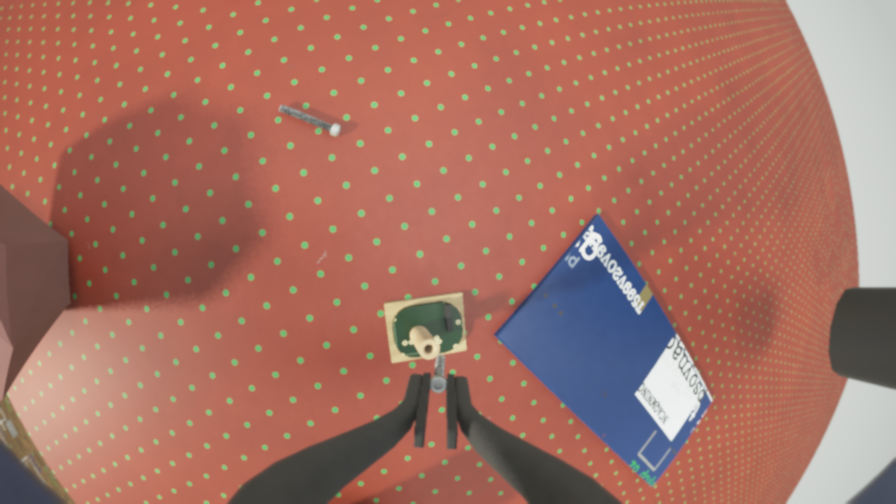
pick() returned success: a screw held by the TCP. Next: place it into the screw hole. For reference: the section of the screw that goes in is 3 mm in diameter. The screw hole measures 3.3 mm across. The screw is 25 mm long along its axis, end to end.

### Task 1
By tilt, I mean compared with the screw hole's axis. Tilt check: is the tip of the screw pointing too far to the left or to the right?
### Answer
right
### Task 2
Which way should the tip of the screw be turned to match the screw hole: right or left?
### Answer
Left
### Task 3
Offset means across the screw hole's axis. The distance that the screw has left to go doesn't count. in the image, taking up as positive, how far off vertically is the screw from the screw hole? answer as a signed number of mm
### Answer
-3 mm
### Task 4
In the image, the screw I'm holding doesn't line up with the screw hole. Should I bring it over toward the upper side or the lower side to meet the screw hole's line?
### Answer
upper
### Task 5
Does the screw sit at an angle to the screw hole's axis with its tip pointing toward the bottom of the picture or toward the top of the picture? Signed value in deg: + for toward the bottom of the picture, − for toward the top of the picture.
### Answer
4
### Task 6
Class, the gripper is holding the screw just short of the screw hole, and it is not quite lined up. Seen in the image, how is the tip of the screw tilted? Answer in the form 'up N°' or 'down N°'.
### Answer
down 4°
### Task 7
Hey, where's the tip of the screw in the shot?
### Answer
(440, 358)
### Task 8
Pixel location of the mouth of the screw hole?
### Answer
(429, 349)
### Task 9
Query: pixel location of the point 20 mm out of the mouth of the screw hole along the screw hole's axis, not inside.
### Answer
(446, 373)
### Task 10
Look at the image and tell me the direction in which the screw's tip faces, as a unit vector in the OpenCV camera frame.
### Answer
[0.01, 0.00, 1.00]
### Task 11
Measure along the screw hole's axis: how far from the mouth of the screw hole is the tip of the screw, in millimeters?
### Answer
1 mm
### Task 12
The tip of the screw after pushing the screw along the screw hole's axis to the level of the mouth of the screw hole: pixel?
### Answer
(440, 357)
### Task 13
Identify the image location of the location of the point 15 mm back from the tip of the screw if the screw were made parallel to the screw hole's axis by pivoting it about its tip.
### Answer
(454, 376)
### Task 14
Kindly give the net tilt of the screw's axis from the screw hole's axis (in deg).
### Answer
17
